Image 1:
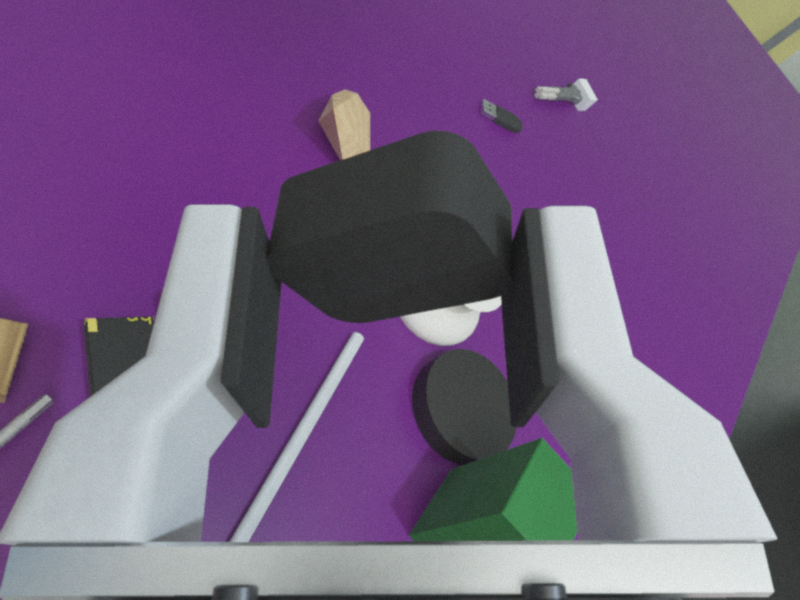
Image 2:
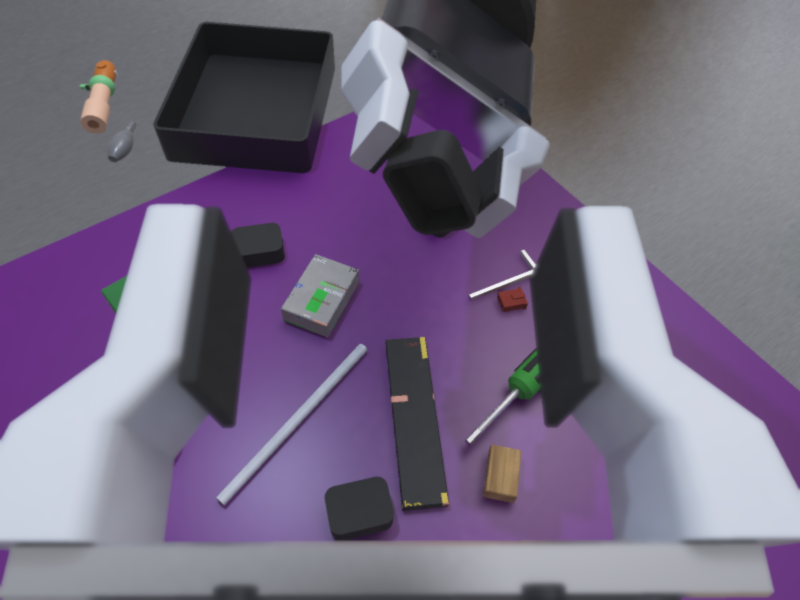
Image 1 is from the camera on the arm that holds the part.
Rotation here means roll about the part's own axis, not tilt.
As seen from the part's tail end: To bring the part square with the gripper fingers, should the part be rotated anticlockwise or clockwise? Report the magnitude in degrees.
30° clockwise

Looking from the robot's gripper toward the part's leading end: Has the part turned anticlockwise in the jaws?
yes

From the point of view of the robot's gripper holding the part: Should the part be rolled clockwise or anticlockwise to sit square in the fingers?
clockwise

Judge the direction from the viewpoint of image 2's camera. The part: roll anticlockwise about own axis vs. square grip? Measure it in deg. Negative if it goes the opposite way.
-30

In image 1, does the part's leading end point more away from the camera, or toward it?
away
